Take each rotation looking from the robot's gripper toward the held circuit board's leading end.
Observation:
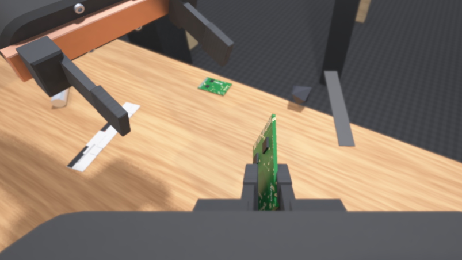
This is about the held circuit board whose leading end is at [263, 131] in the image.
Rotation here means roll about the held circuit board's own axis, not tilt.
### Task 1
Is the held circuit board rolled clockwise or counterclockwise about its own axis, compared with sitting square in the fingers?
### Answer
Clockwise
